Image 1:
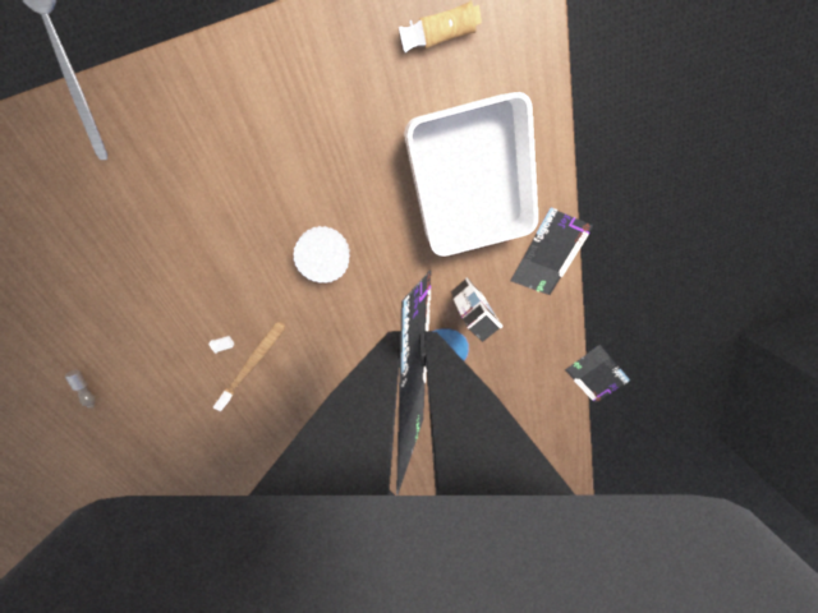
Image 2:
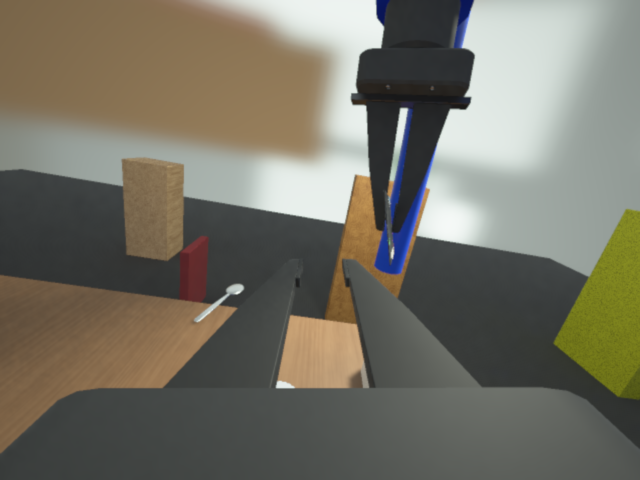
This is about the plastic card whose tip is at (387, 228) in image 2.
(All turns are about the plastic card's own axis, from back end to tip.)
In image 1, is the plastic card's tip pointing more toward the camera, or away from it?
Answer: Away

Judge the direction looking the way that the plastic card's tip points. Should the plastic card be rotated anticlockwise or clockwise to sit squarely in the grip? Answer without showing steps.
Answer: Anticlockwise

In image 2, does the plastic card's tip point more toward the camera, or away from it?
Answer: Toward

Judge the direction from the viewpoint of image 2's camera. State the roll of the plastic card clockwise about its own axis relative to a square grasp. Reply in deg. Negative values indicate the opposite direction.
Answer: -13
